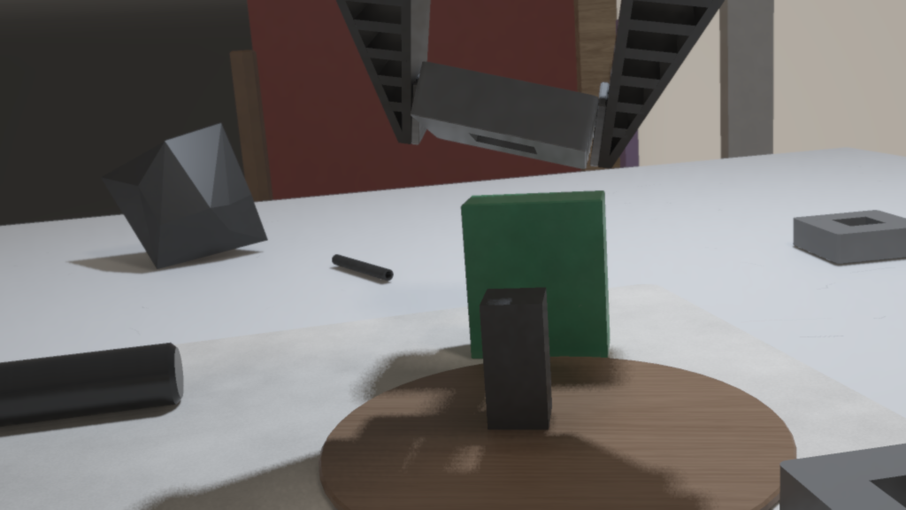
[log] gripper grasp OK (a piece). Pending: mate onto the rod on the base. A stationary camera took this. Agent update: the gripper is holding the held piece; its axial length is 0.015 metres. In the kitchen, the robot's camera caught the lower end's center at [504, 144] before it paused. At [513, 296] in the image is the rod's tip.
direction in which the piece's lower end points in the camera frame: [-0.22, 0.97, 0.03]
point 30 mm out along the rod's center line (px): [507, 198]
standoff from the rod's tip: 46 mm
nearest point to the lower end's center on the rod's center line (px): [504, 144]
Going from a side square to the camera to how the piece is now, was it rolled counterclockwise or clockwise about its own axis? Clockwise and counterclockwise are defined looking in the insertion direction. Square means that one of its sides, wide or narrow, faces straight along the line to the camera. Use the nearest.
clockwise
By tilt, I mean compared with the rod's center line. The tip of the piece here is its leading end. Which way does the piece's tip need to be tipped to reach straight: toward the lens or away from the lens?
Away from the lens, by 12°.
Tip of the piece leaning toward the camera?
Yes
